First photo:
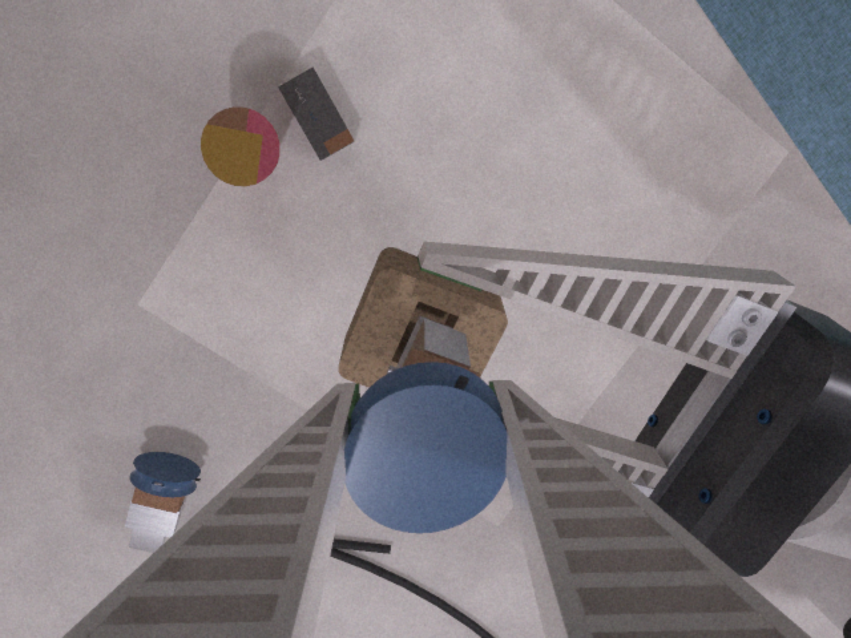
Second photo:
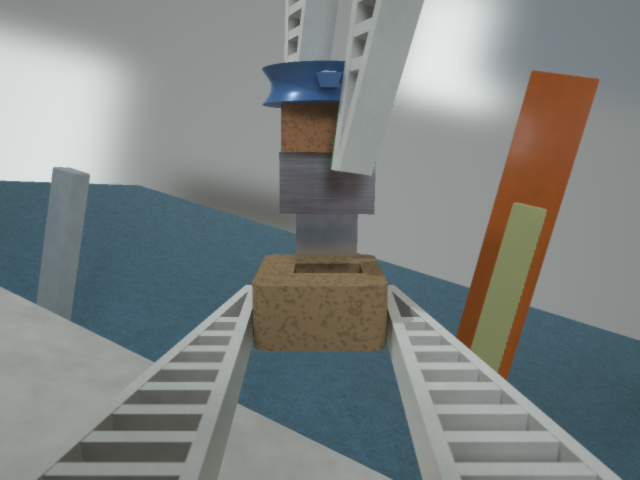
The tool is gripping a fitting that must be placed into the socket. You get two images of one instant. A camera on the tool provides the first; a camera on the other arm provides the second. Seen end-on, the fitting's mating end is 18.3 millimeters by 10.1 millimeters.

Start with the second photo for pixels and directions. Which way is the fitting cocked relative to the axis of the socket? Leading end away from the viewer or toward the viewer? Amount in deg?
0.2 degrees toward
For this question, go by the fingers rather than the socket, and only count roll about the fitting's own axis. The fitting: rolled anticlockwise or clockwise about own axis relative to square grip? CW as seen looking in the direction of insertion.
clockwise
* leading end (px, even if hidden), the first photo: (423, 347)
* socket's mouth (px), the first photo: (424, 339)
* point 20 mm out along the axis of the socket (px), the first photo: (425, 372)
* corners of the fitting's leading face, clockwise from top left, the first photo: (420, 316), (451, 328), (427, 377), (396, 366)
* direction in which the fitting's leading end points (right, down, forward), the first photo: [-0.01, -0.41, 0.91]
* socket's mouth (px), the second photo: (327, 267)
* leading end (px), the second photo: (326, 253)
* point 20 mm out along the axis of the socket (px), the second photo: (328, 204)
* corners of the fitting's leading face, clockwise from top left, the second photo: (299, 250), (353, 250), (355, 257), (297, 256)
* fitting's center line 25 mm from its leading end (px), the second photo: (327, 172)
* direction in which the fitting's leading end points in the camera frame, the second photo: [-0.01, 0.98, 0.18]
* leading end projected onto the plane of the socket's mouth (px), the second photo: (326, 267)
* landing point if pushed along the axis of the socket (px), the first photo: (423, 340)
